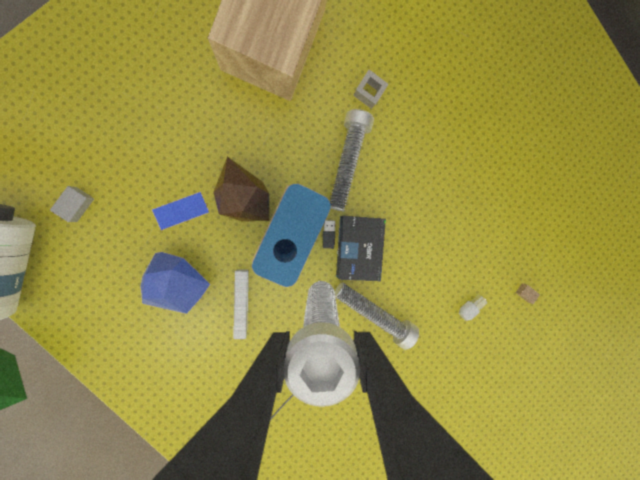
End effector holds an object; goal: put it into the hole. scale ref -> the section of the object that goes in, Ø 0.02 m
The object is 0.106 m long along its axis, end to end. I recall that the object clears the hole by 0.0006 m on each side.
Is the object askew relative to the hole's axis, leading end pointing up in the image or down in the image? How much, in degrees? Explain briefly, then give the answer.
Leading end at x=321, y=293
50 mm back along its center line: x=321, y=318
If it were straight, that would be at x=332, y=314
The difference has a component of 4.8 px down in the image
At about 1.68 px/mm, that's 4.8 / 1.68 = 2.9 mm
Its rear end leans asin(2.9 / 50) = 3° that way, so its leading end points up in the image
Answer: Up, 3 degrees

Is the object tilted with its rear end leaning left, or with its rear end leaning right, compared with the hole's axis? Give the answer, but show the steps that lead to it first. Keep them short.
Leading end at x=321, y=293
50 mm back along its center line: x=321, y=318
If it were straight, that would be at x=332, y=314
The difference has a component of 11.3 px left
At about 1.69 px/mm, that's 11.3 / 1.69 = 6.7 mm
Its rear end leans asin(6.7 / 50) = 8° that way, so its leading end points right
Answer: Left

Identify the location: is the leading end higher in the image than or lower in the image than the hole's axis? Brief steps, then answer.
Leading end at x=321, y=293, hole at x=285, y=250
Gap along the axis ≈ 43.1 mm
Pushed straight in, it lands at x=314, y=281
Its miss has a component of 31.4 px down in the image
Scale that way ≈ 1.12 px/mm
Offset = 31.4 / 1.12 = 28.0 mm
Answer: Lower
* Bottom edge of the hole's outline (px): x=285, y=262
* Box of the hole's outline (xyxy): [272, 238, 297, 262]
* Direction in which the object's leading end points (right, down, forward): [0.00, -0.12, 0.99]
